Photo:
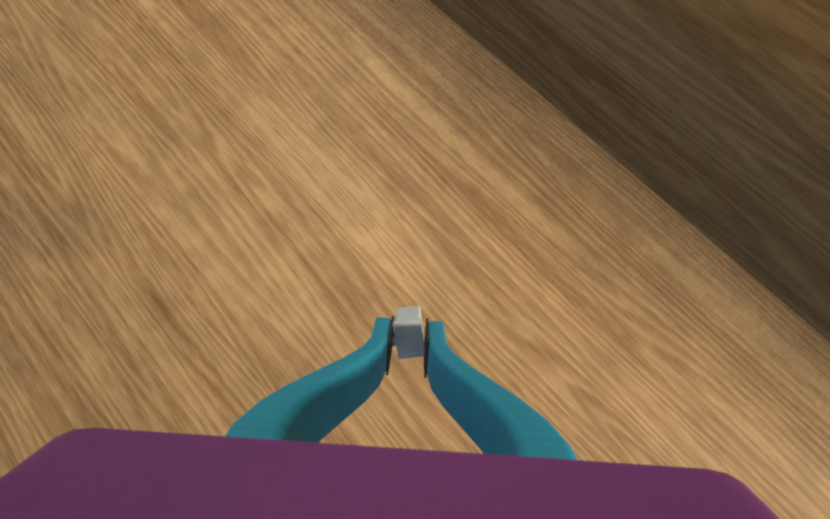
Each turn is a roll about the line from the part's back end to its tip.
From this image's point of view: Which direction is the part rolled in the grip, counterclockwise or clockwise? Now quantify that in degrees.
counterclockwise, 12 degrees

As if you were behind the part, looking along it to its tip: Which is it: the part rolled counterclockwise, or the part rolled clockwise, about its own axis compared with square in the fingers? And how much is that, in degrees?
counterclockwise, 12 degrees

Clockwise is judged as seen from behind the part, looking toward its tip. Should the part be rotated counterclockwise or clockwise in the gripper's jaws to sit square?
clockwise

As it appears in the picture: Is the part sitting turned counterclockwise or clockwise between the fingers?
counterclockwise
